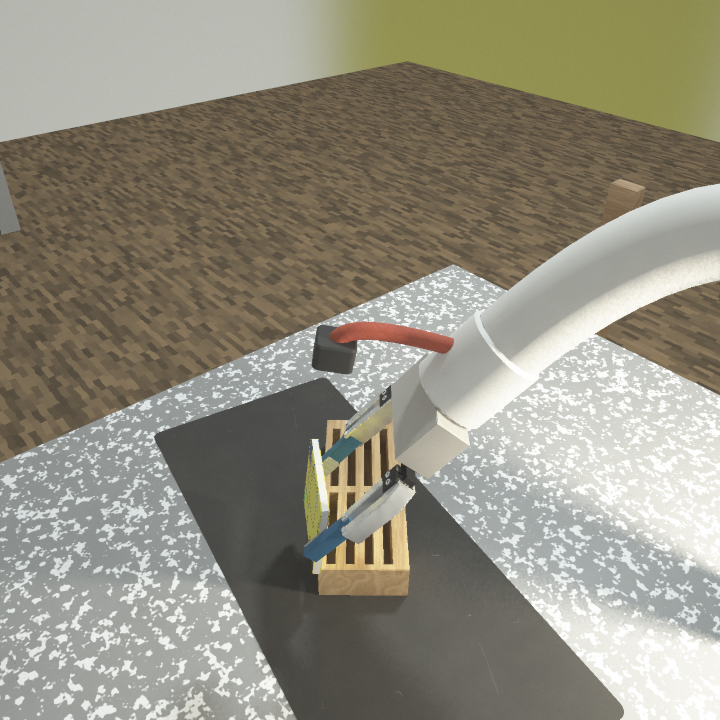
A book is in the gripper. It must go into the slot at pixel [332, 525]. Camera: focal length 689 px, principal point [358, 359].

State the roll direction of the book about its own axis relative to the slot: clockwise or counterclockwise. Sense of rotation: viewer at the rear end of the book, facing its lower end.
counterclockwise

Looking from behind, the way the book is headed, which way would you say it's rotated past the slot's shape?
Counterclockwise.

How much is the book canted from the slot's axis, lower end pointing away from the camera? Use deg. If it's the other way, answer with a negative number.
1

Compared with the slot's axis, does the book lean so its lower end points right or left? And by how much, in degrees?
left, 7 degrees

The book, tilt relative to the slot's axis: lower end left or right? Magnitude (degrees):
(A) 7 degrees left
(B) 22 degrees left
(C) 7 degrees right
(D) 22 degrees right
A

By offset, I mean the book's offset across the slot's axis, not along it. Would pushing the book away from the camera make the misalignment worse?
No

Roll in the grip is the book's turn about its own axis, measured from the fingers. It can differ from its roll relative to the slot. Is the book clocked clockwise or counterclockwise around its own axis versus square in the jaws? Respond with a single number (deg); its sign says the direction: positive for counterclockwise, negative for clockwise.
9

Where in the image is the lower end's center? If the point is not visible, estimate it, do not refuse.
[311, 535]

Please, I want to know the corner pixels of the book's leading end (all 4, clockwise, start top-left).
[304, 500], [310, 500], [319, 573], [313, 573]

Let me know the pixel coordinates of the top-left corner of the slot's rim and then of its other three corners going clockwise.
[329, 492], [338, 492], [335, 563], [326, 563]

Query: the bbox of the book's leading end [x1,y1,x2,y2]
[304, 500, 319, 573]

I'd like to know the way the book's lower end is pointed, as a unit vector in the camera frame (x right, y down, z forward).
[-0.13, 0.80, 0.58]

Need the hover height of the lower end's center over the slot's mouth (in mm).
3 mm

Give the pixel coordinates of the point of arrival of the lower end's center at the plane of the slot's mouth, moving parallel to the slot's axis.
[311, 537]
